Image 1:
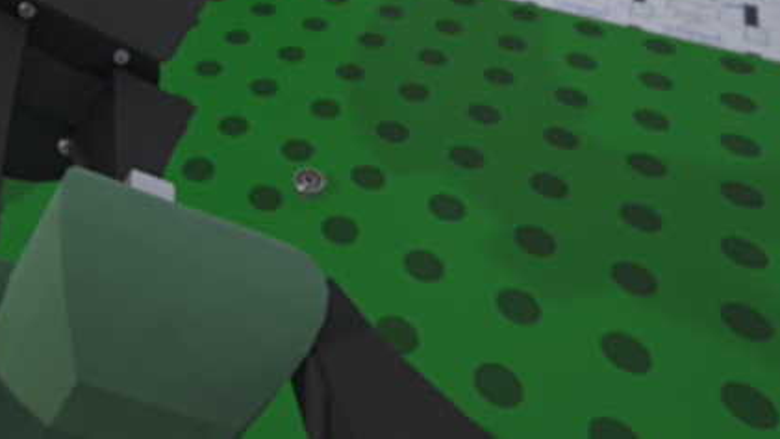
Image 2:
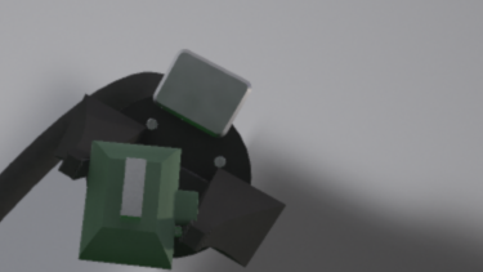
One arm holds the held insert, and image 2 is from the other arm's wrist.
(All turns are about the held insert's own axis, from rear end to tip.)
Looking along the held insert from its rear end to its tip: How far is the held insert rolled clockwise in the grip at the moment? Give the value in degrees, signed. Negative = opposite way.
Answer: 25
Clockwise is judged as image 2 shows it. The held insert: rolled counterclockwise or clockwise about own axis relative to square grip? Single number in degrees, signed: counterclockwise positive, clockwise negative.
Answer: 25
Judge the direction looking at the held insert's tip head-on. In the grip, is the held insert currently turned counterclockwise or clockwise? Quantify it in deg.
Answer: 25° counterclockwise
